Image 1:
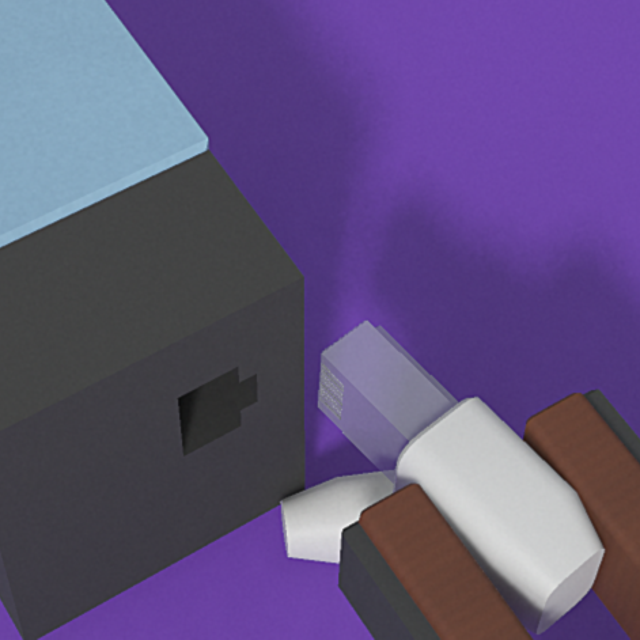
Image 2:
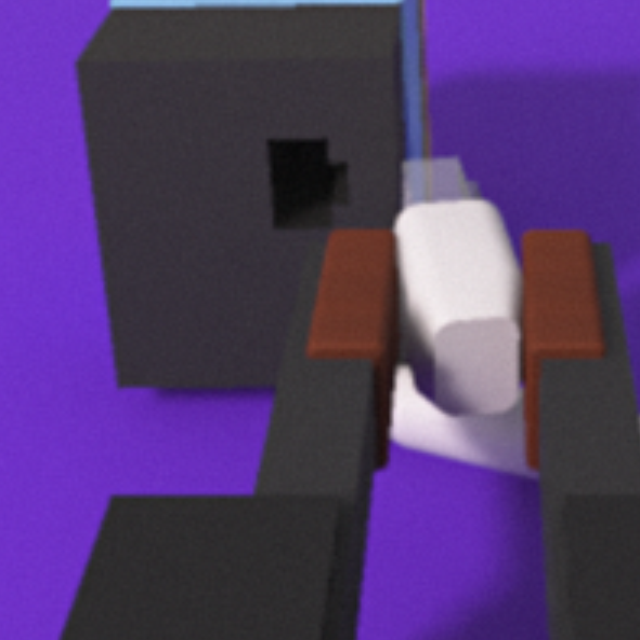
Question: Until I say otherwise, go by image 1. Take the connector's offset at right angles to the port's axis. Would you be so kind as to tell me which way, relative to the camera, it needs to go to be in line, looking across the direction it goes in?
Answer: Toward the camera
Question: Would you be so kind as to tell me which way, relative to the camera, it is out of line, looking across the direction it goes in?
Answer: Away from the camera
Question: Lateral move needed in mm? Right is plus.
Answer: -15 mm
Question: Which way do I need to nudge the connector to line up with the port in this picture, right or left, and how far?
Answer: Left, 15 mm
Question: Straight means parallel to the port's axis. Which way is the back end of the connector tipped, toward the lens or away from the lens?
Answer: Away from the lens
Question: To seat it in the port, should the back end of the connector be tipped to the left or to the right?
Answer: left
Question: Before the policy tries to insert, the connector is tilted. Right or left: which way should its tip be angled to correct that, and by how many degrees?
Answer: Right, 8.2 degrees
